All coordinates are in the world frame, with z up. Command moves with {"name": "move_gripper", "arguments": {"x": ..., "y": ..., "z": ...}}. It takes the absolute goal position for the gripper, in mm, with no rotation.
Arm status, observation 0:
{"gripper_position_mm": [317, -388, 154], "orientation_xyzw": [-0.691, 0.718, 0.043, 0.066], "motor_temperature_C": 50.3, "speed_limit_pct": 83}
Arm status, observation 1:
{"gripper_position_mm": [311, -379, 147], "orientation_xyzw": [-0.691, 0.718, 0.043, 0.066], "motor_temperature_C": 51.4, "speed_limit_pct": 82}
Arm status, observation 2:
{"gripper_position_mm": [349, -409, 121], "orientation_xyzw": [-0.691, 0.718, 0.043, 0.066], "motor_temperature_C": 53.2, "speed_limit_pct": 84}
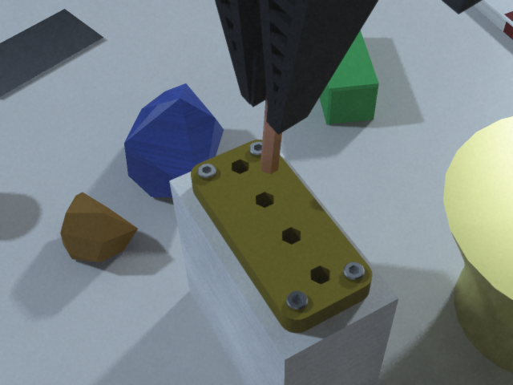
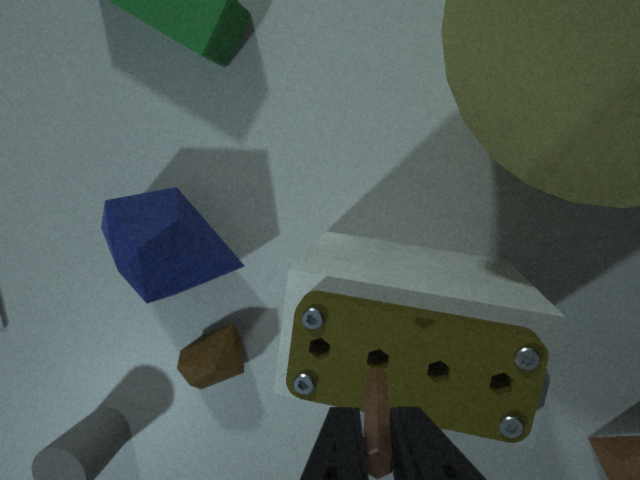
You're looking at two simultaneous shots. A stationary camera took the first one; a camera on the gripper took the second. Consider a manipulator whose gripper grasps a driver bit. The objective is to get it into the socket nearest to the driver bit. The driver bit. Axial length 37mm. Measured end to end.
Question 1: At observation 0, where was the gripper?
[317, -388, 154]
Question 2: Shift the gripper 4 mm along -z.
{"name": "move_gripper", "arguments": {"x": 349, "y": -409, "z": 117}}
